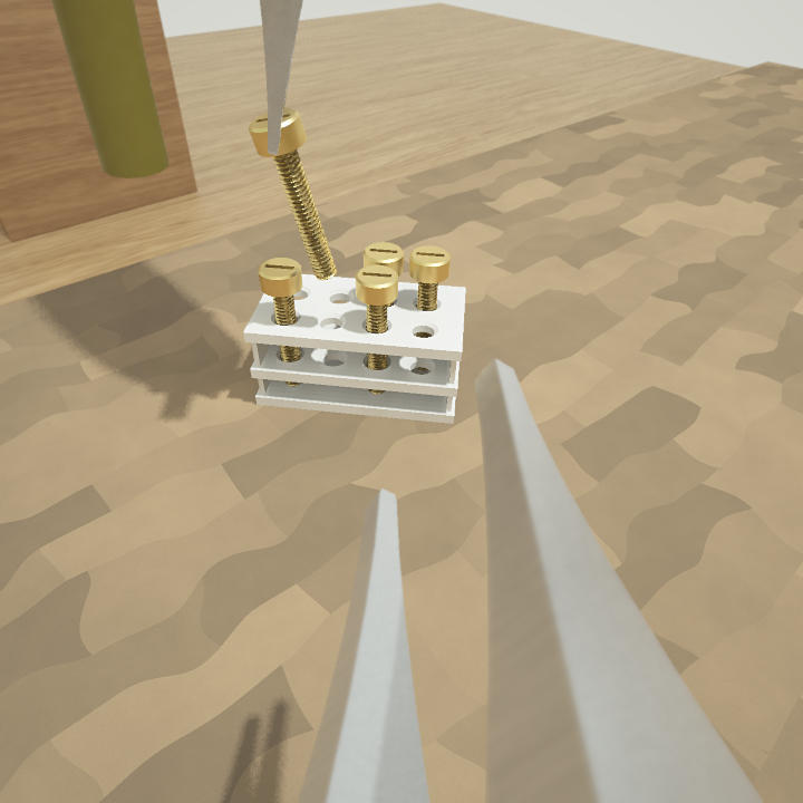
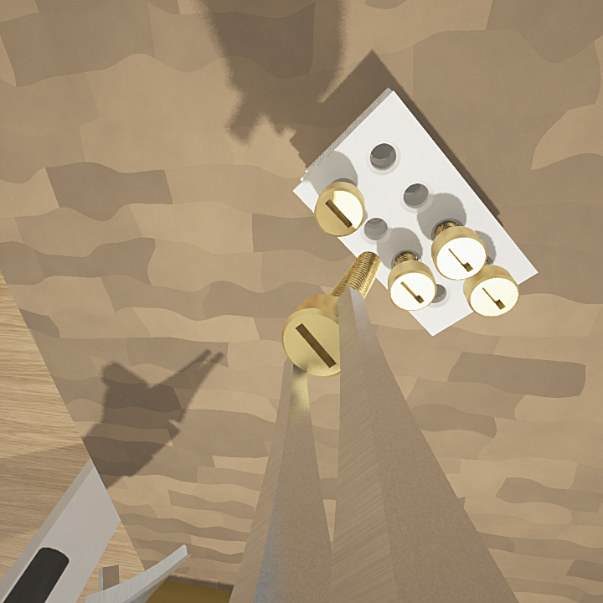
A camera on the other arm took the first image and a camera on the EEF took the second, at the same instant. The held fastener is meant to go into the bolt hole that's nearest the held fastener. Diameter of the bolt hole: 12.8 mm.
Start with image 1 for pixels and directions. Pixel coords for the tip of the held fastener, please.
[326, 274]
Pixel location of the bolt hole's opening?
[331, 321]
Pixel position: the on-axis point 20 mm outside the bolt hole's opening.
[329, 290]
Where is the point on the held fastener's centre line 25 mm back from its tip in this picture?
[311, 231]
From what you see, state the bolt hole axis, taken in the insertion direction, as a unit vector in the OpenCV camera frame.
[-0.02, 0.74, 0.67]
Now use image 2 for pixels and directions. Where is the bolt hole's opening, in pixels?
[375, 230]
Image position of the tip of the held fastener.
[368, 262]
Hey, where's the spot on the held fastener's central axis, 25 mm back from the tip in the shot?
[357, 281]
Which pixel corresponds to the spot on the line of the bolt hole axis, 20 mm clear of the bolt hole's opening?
[376, 244]
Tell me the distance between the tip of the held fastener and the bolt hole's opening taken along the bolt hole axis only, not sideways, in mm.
33 mm
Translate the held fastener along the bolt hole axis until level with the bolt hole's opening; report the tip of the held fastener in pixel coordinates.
[368, 237]
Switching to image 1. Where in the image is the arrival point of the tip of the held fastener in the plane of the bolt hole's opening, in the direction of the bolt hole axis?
[329, 326]
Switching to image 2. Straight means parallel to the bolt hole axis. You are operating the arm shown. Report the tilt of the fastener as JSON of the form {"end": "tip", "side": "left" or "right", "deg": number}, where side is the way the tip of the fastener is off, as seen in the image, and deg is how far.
{"end": "tip", "side": "right", "deg": 11}
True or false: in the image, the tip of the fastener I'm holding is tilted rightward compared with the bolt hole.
True
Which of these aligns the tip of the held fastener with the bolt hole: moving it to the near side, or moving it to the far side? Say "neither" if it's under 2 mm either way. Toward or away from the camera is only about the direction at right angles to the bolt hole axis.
near side
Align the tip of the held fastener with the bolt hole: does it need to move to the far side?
no
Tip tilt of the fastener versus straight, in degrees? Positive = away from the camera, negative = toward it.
+8°
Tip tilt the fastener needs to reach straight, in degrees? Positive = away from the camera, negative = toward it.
-8°
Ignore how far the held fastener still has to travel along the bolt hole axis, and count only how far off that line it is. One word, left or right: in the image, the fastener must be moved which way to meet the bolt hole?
right
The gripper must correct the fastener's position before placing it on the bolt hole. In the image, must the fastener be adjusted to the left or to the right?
To the right
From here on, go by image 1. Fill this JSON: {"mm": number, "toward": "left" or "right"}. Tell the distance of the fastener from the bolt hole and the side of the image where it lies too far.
{"mm": 1, "toward": "left"}
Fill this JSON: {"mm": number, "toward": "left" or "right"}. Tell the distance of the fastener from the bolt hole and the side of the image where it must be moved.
{"mm": 1, "toward": "right"}
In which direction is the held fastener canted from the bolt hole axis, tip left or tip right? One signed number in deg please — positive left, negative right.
-13
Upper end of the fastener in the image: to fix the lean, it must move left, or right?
right
